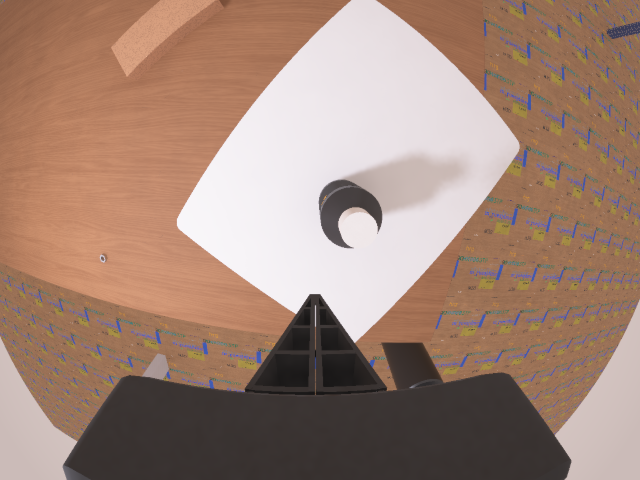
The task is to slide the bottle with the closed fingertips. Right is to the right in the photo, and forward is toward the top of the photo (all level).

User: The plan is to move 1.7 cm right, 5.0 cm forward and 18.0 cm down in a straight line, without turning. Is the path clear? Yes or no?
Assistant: No
